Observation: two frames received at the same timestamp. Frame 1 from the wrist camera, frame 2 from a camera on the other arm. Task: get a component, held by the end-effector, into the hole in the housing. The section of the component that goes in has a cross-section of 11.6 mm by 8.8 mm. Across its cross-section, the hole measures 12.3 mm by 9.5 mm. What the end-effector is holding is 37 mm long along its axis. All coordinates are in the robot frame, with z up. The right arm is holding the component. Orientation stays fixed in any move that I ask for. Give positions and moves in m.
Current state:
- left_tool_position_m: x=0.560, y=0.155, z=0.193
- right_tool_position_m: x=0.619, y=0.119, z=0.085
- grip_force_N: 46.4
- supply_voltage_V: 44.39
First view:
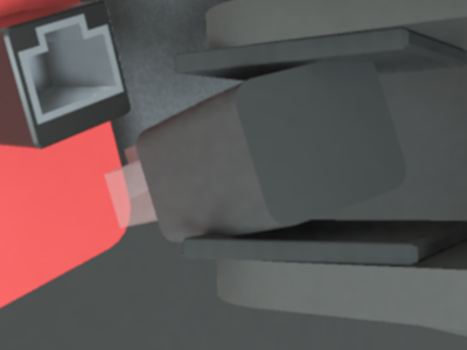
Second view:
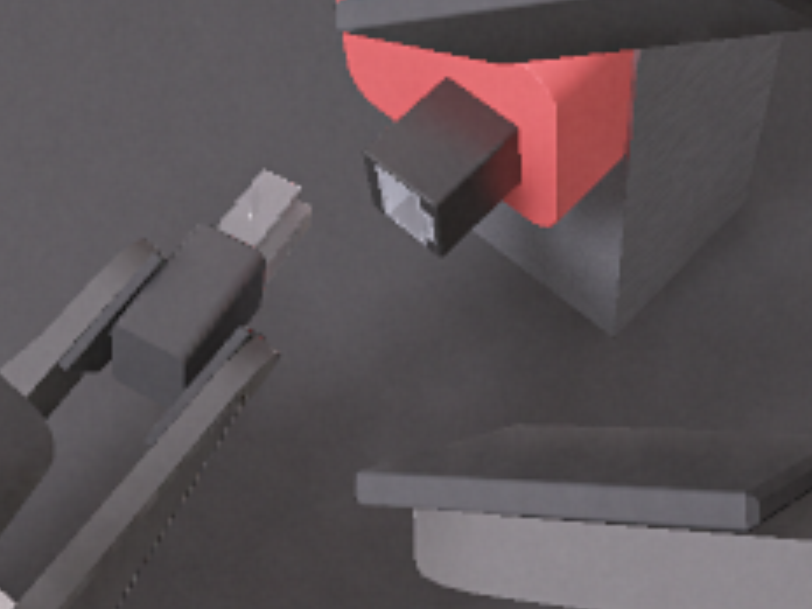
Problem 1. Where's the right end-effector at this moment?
x=0.619, y=0.119, z=0.085

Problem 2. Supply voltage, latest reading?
44.39 V
